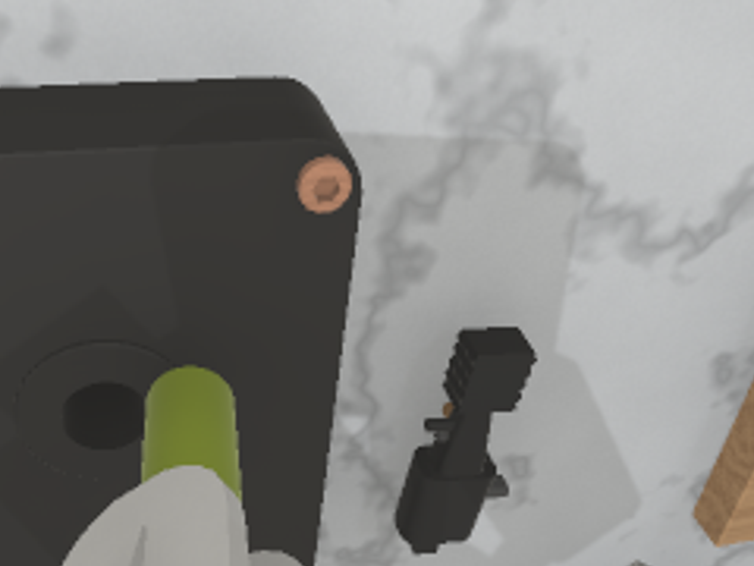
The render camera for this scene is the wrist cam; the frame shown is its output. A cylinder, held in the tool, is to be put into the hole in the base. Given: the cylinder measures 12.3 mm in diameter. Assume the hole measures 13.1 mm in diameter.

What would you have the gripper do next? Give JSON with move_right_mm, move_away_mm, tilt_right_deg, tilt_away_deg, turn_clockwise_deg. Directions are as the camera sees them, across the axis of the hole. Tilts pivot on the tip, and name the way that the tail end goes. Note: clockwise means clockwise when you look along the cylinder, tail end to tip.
{"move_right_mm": -12.4, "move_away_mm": 5.0, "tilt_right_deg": 7, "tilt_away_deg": 8, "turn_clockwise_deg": 0}
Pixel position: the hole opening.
(105, 417)
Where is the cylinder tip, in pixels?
(190, 400)
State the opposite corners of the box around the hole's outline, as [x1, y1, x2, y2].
[60, 382, 149, 450]
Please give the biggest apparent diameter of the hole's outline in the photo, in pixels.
90
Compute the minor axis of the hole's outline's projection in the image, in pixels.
67
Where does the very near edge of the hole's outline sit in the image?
(99, 382)
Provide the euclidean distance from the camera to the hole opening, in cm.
12.9 cm
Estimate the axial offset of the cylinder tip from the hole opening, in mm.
4.8
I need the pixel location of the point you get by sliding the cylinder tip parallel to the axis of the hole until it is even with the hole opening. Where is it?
(186, 379)
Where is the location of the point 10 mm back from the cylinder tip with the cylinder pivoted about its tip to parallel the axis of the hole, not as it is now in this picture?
(200, 448)
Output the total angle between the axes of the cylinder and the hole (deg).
11
